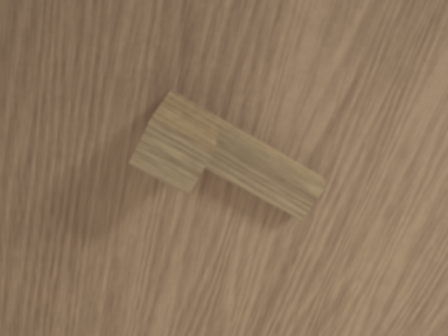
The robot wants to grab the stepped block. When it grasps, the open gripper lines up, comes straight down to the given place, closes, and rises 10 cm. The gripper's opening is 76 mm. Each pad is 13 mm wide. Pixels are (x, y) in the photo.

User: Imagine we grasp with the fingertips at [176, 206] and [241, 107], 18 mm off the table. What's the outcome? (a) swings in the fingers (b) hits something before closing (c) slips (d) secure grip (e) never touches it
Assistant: d
